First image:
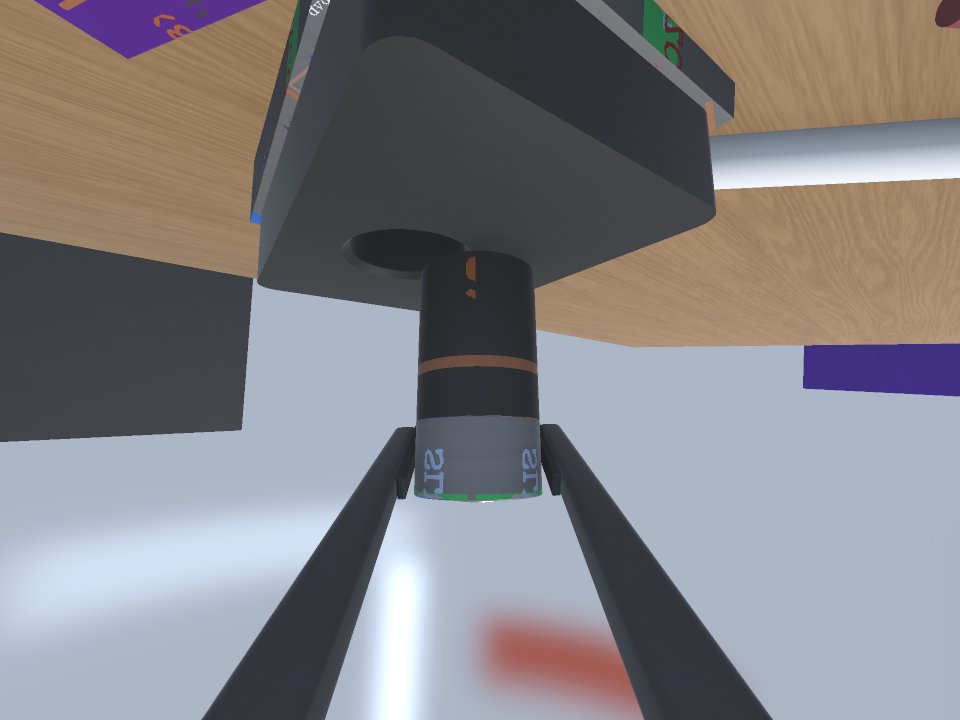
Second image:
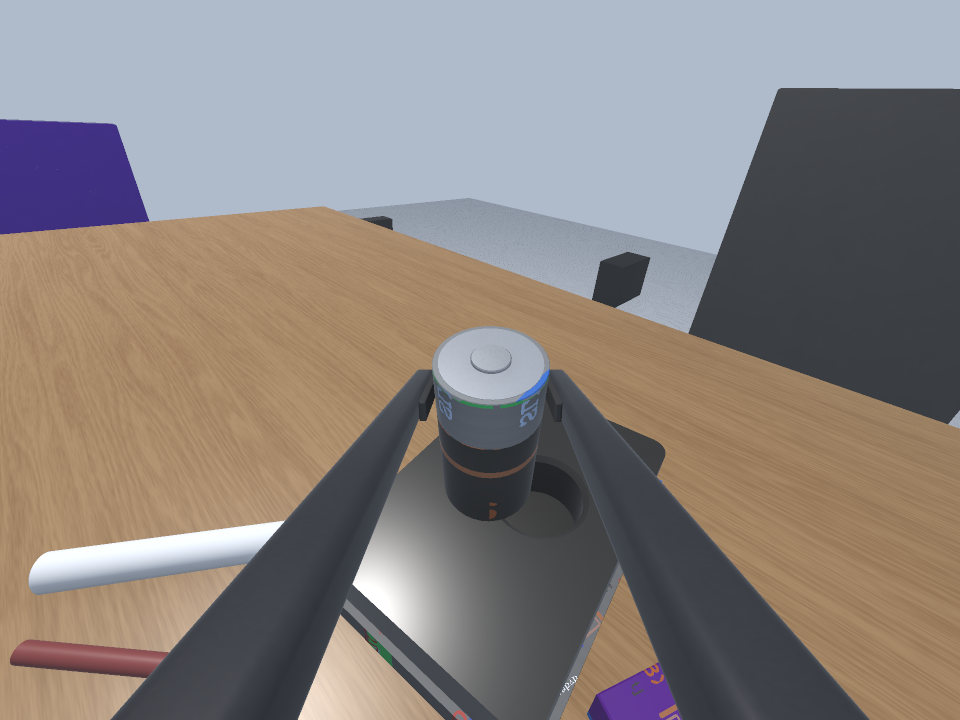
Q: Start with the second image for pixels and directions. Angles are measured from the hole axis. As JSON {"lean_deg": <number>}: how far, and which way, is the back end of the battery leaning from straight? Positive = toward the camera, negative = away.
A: {"lean_deg": 5.5}
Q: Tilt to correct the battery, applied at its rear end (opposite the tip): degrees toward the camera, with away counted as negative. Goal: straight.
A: -5.5°
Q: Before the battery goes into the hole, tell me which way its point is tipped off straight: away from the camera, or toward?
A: Away
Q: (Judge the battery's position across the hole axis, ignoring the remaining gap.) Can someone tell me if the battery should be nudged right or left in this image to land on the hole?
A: It should be nudged right.
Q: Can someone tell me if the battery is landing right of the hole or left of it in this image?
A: It's landing left of it.
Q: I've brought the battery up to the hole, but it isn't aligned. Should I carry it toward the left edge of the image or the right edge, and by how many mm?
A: The right edge, 19.9 mm
